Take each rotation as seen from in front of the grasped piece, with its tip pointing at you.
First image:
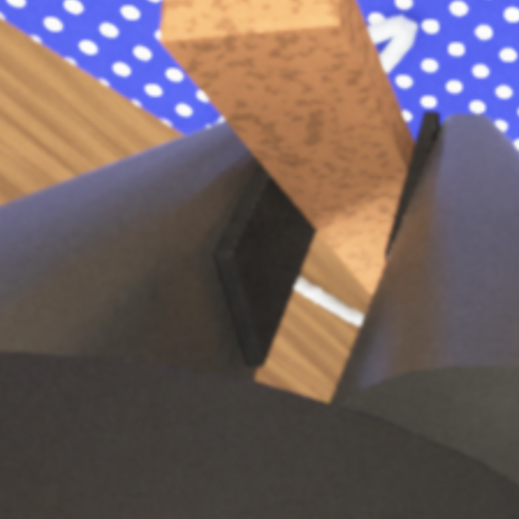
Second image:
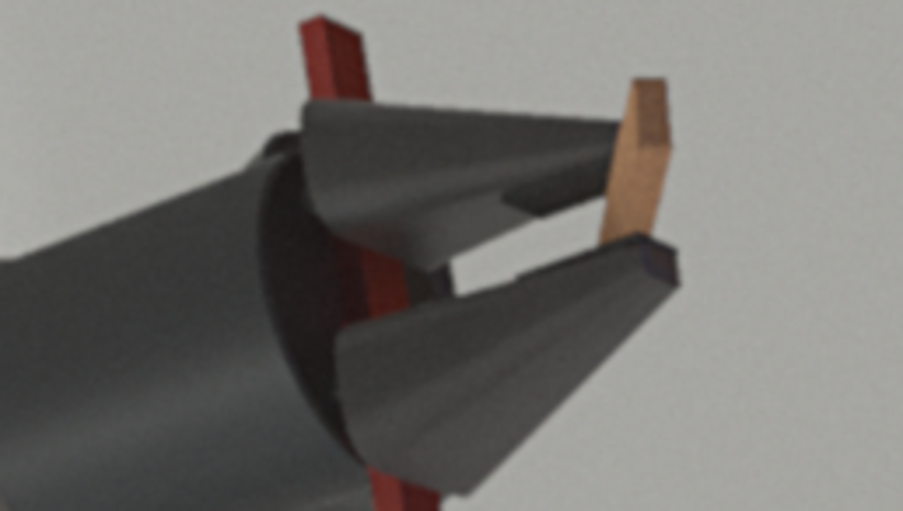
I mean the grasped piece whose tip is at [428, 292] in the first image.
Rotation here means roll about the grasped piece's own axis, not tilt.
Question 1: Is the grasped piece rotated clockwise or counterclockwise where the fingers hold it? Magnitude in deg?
Clockwise, 6°
